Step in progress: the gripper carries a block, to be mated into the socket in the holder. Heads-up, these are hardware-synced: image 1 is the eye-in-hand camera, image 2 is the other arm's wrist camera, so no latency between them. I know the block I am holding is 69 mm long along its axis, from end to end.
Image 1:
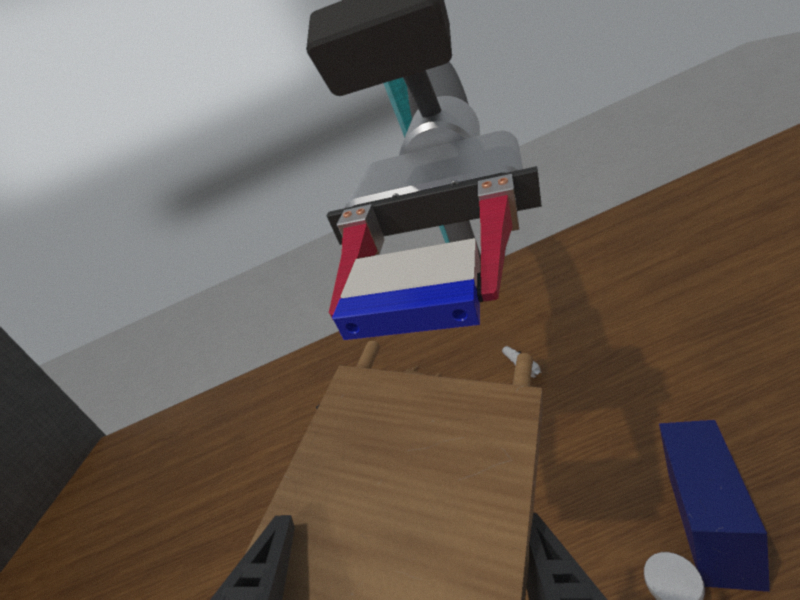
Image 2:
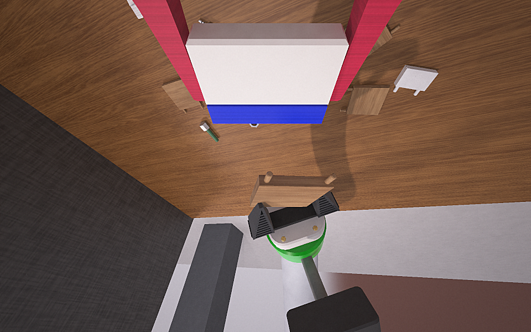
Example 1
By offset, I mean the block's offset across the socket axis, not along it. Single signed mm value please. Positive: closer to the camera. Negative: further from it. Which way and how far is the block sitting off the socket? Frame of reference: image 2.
14.6

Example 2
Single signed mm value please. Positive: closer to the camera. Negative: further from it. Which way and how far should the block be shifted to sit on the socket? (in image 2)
-14.6

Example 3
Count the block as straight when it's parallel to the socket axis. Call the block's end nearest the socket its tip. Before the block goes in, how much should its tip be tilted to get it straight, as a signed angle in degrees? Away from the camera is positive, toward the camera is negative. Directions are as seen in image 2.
+2°

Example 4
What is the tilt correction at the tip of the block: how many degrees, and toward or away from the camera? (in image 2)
2° away from the camera

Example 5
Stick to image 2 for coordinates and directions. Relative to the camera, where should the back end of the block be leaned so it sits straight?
Toward the camera

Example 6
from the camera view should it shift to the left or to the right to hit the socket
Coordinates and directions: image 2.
to the left

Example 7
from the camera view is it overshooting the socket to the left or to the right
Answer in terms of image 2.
to the right

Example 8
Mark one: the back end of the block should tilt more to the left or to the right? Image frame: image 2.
right
